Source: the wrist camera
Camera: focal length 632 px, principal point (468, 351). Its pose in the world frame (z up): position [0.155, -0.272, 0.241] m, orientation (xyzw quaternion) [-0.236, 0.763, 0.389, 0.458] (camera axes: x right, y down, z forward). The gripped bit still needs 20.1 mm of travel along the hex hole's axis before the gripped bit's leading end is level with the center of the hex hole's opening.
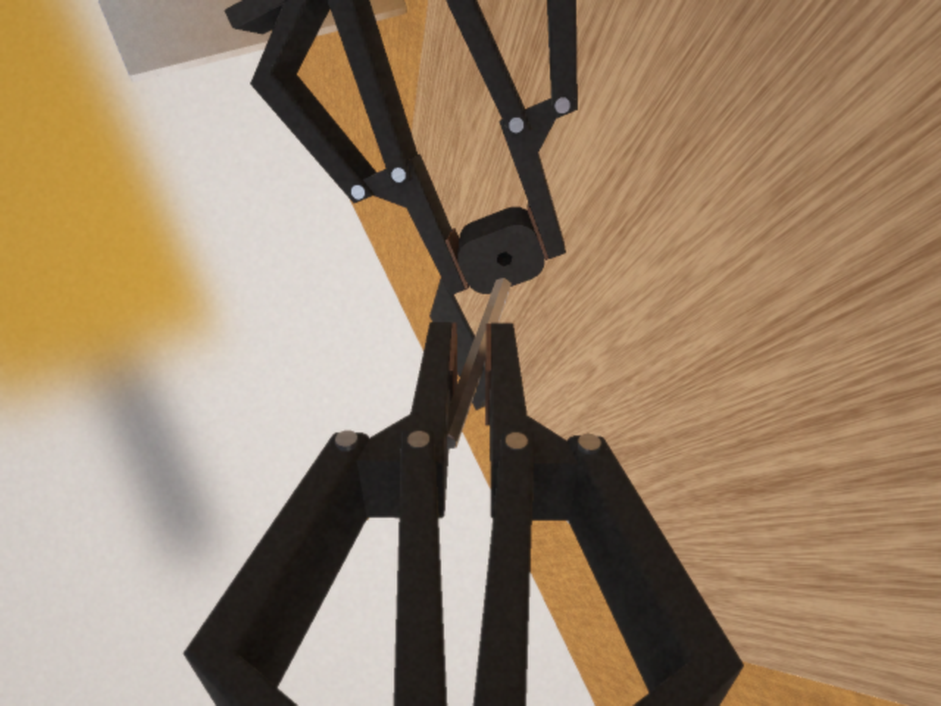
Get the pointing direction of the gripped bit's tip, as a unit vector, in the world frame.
[0.72, 0.24, -0.65]

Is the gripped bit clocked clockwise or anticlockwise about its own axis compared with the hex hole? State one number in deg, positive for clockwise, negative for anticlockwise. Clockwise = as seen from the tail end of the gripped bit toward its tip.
-1

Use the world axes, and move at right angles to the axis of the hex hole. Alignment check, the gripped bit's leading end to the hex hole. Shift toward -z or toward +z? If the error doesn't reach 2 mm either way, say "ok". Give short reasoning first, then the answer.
Move to the right ≈ 0.9 mm, along [-0.45, -0.10, -0.89]
Move away from the viewer ≈ 1.2 mm, along [-0.34, 0.94, 0.07]
z: 0.9 × -0.89 + 1.2 × 0.07 = -0.7 mm
Answer: ok

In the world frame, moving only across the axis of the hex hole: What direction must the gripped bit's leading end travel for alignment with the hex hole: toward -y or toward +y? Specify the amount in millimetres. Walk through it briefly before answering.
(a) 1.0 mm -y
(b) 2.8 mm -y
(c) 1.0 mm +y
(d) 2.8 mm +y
Move to the right ≈ 0.9 mm, along [-0.45, -0.10, -0.89]
Move away from the viewer ≈ 1.2 mm, along [-0.34, 0.94, 0.07]
y: 0.9 × -0.1 + 1.2 × 0.94 = 1.0 mm
Answer: c

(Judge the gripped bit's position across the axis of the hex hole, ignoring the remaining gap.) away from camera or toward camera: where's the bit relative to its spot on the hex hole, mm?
toward camera, 1.2 mm

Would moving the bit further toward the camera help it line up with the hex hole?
No

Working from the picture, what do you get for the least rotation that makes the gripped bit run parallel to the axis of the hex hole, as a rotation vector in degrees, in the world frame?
[6, -12, 3]

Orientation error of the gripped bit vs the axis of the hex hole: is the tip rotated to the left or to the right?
right

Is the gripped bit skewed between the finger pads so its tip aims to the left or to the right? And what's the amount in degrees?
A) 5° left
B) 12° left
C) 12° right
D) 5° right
C

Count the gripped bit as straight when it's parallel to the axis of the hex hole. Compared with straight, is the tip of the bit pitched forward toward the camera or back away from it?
The tip is pitched forward toward the camera.

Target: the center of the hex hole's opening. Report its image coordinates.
(504, 259)

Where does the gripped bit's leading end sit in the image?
(503, 284)

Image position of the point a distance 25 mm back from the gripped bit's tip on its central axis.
(486, 331)

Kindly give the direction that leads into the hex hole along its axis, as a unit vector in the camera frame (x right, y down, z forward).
[0.02, -0.57, 0.82]

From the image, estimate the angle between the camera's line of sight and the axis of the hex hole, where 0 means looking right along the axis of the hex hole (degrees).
26

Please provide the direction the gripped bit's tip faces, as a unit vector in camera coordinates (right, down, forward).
[0.23, -0.62, 0.75]

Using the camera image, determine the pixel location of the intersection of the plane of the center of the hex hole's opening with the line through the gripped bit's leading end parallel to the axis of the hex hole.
(501, 256)

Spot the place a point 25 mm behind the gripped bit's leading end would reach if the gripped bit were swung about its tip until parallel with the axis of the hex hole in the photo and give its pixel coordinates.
(505, 326)

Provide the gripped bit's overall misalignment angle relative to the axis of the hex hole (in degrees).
14
